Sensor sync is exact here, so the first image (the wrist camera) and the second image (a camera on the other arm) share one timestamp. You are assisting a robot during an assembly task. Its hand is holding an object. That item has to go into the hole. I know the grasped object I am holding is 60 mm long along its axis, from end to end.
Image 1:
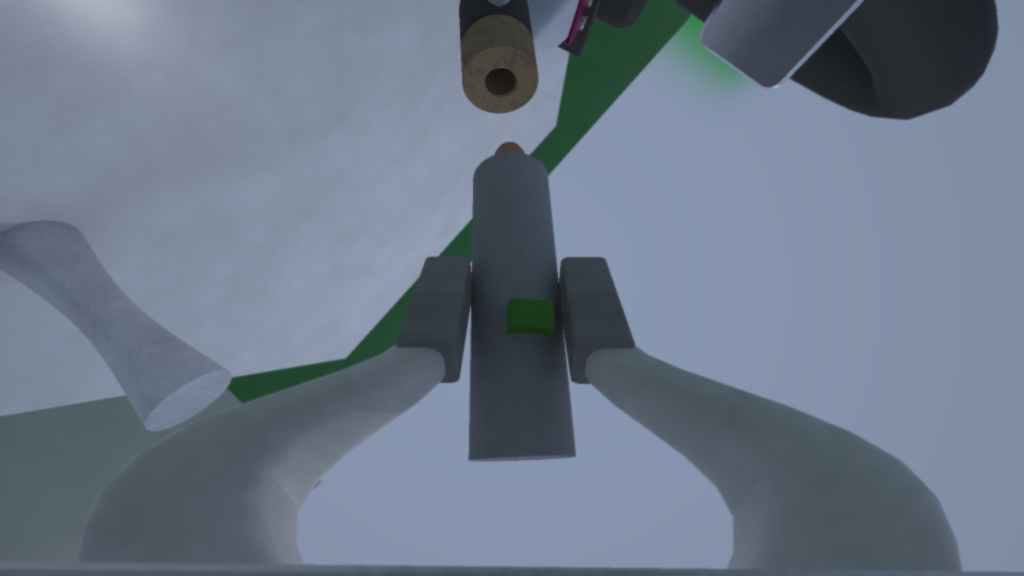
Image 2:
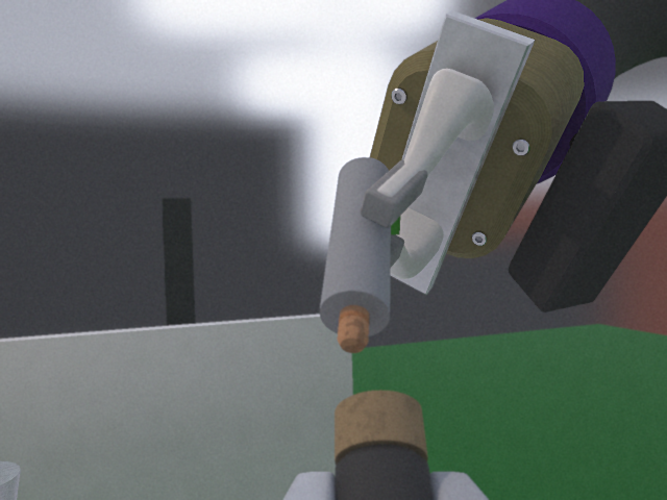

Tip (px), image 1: [509, 150]
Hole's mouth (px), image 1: [500, 83]
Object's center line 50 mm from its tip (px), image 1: [519, 386]
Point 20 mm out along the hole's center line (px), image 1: [507, 157]
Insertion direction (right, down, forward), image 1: [-0.08, -0.93, 0.36]
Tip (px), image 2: [352, 345]
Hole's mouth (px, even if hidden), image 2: [378, 412]
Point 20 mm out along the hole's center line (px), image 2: [372, 327]
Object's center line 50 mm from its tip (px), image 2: [362, 201]
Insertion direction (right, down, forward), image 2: [0.00, 0.71, -0.70]
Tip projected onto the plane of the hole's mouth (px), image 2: [354, 408]
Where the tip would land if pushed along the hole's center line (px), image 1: [504, 101]

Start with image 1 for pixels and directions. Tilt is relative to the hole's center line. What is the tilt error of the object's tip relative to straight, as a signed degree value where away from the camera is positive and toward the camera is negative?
+6°

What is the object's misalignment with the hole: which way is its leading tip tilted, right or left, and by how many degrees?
Right, 2 degrees

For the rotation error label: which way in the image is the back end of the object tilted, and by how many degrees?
Left, 2°

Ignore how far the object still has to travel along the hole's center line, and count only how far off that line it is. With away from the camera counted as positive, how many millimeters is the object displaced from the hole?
4.8 mm

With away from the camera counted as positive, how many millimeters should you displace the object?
-4.8 mm

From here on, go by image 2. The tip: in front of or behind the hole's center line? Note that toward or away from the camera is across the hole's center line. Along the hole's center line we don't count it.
In front

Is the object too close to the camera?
Yes.
